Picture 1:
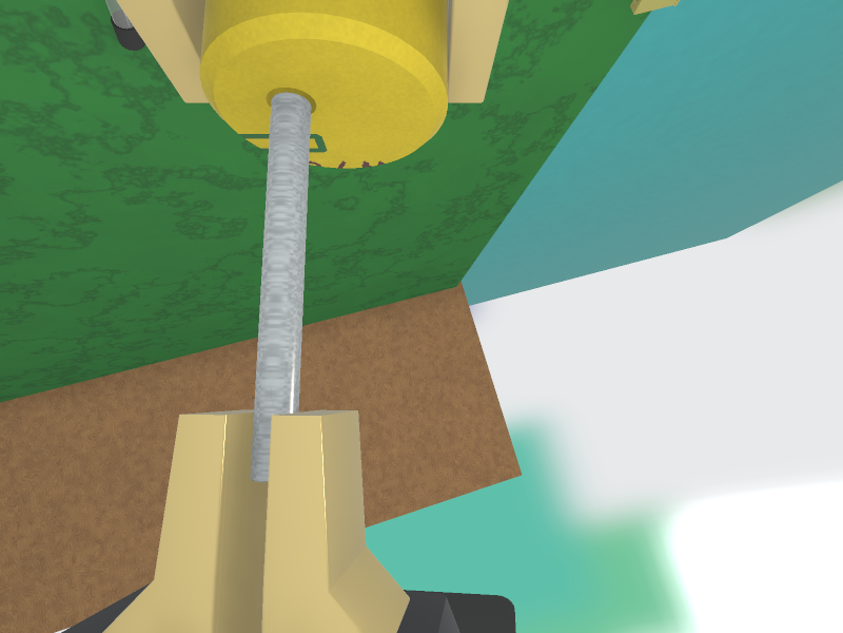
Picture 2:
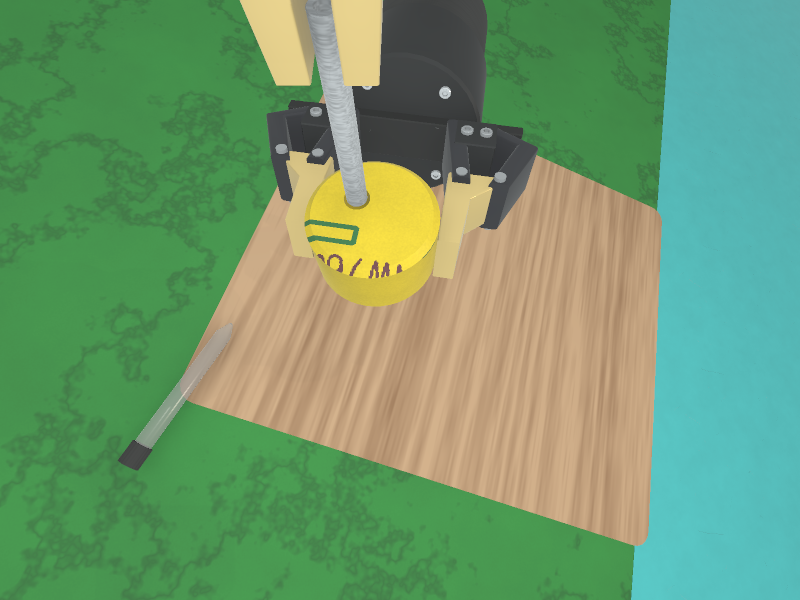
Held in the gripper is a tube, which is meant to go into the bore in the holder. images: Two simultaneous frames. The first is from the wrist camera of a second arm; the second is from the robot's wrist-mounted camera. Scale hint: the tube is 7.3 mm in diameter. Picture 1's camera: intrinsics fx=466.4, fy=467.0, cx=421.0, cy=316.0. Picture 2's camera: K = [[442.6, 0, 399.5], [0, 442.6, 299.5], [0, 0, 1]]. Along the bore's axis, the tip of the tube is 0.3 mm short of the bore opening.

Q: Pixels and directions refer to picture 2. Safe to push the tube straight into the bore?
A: Yes. It's lined up and straight, so slide it straight in.
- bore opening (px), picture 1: [291, 102]
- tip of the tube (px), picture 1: [291, 104]
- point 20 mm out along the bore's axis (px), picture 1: [286, 203]
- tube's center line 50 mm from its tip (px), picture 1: [278, 369]
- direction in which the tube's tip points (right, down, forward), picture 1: [0.00, -0.99, 0.16]
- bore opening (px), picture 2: [357, 198]
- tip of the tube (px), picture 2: [356, 197]
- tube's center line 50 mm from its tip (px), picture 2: [335, 77]
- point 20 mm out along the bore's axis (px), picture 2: [350, 160]
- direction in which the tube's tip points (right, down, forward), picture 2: [0.01, 0.37, 0.93]
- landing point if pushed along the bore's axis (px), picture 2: [357, 198]
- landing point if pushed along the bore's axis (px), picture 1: [291, 102]
